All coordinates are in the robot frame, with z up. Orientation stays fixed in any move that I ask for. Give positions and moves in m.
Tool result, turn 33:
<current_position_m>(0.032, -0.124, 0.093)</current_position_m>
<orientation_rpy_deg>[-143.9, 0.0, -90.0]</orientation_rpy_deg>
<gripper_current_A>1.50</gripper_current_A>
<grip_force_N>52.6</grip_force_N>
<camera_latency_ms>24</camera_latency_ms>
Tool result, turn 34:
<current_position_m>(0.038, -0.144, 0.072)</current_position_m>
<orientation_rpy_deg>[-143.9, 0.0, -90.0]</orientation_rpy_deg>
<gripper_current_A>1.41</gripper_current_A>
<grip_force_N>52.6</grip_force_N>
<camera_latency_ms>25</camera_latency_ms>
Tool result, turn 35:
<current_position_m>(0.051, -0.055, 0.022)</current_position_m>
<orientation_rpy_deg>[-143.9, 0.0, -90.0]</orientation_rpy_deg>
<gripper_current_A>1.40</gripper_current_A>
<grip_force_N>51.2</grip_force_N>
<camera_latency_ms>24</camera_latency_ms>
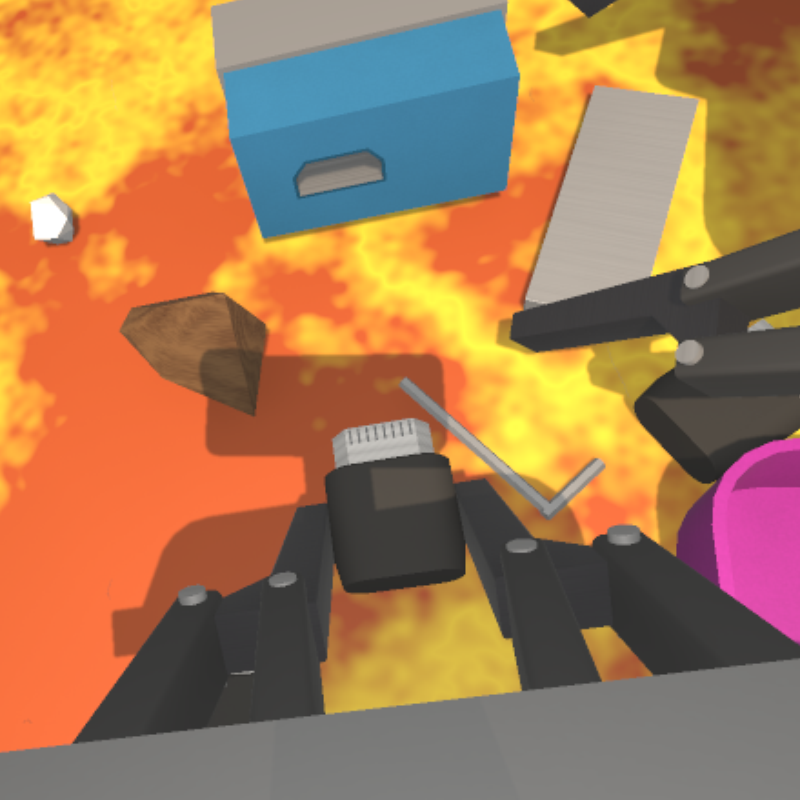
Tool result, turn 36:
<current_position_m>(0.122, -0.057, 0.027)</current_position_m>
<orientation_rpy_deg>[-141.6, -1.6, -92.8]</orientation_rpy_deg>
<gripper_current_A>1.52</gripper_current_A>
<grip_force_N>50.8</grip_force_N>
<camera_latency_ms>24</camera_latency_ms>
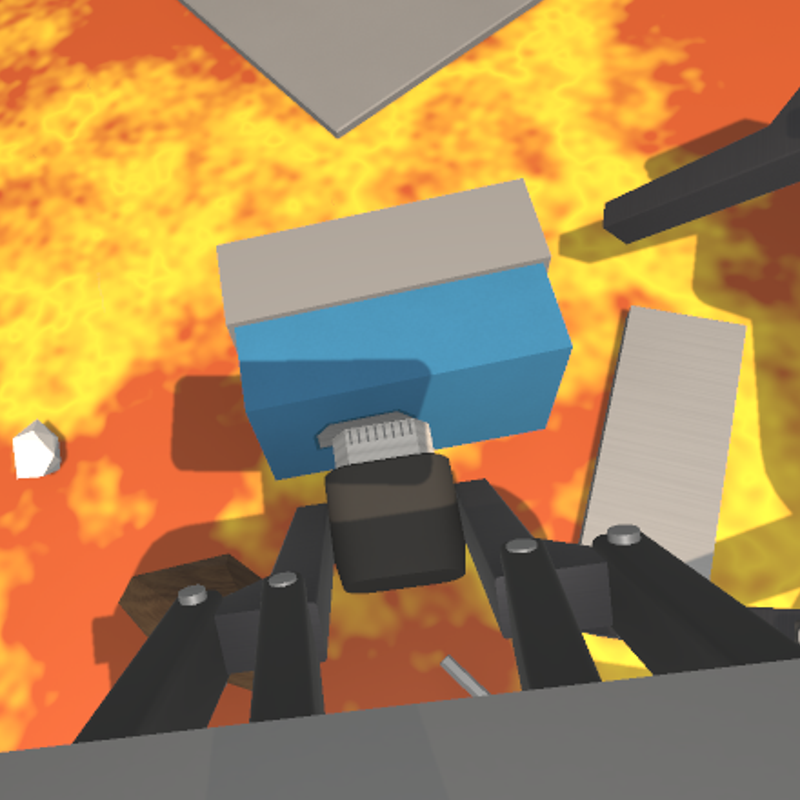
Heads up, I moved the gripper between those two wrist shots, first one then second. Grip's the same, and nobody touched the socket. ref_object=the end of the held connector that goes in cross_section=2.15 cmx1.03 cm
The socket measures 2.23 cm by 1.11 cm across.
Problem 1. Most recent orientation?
[-141.6, -1.6, -92.8]
